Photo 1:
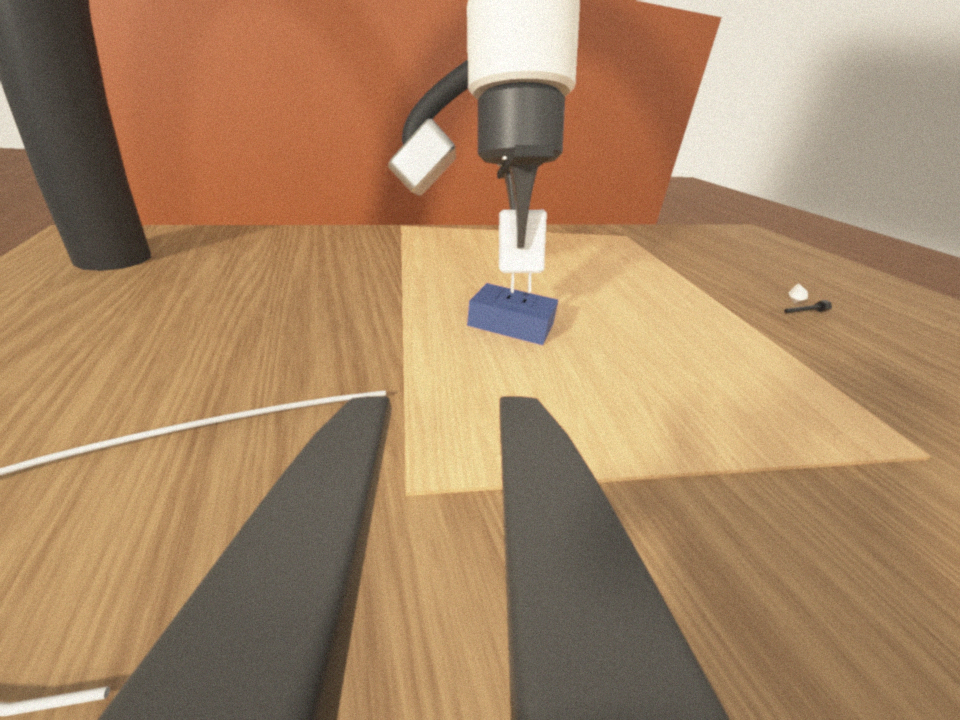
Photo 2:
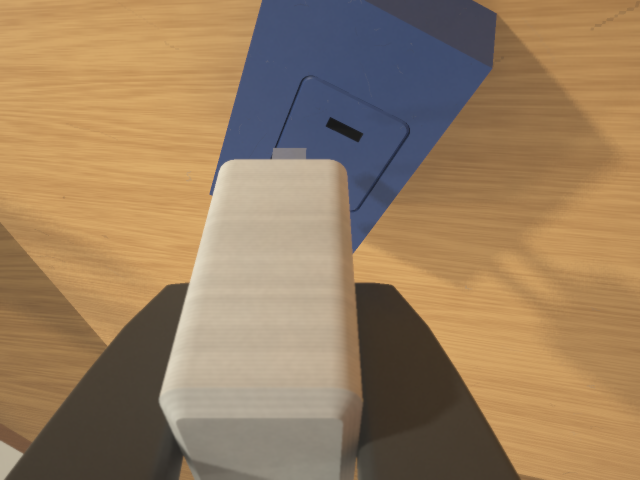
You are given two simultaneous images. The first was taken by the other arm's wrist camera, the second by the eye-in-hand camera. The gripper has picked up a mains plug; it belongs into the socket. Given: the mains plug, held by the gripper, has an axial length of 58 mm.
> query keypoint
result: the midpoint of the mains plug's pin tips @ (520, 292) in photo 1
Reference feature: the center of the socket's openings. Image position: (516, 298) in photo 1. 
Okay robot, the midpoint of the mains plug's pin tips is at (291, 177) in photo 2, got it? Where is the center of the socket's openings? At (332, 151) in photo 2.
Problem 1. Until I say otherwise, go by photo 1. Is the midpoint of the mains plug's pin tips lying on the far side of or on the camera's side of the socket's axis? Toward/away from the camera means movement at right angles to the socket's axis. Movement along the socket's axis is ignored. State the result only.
camera's side

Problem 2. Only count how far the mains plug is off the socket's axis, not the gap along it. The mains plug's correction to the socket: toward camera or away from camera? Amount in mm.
Away from camera, 6.1 mm.

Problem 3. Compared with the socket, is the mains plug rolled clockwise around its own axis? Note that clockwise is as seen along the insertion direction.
no

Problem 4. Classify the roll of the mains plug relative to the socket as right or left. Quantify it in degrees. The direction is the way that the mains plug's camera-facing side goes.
right, 21.7°

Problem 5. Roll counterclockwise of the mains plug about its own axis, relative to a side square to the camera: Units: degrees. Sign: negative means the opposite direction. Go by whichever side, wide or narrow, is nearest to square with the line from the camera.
7.5

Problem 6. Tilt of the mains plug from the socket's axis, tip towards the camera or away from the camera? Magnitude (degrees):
towards, 14.3°

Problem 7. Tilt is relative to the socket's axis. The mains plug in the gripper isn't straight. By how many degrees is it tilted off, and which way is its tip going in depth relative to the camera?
14.3°, tip toward the camera

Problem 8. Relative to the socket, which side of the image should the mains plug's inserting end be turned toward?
Left

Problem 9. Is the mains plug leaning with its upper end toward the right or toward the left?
Its upper end is leaning toward the left.
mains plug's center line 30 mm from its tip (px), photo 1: (521, 250)
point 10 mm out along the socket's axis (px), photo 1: (518, 286)
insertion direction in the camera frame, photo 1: [-0.09, 0.83, 0.55]
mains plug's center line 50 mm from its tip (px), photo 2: (273, 411)
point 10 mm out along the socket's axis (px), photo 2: (320, 183)
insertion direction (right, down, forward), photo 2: [0.26, -0.72, 0.64]
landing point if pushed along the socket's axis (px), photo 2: (303, 151)
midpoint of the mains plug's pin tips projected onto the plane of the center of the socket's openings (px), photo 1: (518, 302)
